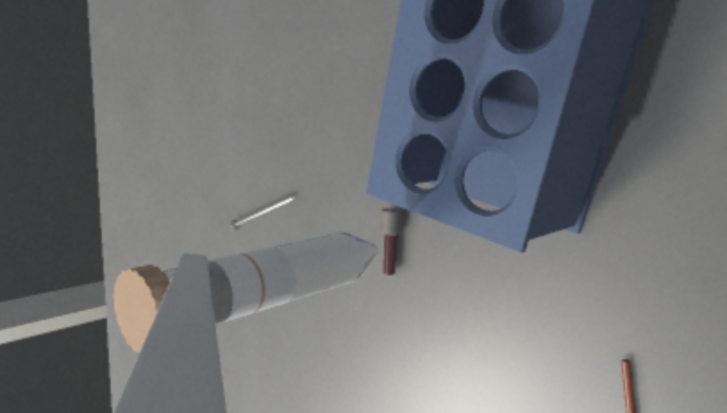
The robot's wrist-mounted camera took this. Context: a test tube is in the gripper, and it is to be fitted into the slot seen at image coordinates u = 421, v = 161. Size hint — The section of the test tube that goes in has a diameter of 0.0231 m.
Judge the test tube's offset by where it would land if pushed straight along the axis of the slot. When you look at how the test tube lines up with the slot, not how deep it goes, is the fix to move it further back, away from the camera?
No
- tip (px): [373, 249]
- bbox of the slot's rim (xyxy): [398, 133, 445, 189]
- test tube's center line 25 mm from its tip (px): [337, 259]
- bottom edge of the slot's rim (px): [426, 189]
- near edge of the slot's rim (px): [444, 156]
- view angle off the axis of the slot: 35°
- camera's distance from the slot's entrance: 28.8 cm
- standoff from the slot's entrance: 20.2 mm
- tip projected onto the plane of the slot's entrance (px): [399, 243]
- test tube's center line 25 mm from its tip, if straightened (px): [336, 258]
